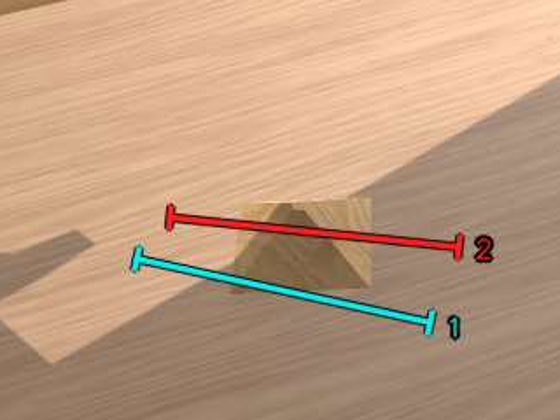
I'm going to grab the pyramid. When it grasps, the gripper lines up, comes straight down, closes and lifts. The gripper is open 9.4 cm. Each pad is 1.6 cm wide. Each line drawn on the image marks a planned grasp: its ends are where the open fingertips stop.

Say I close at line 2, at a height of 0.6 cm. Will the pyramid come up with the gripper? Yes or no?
No
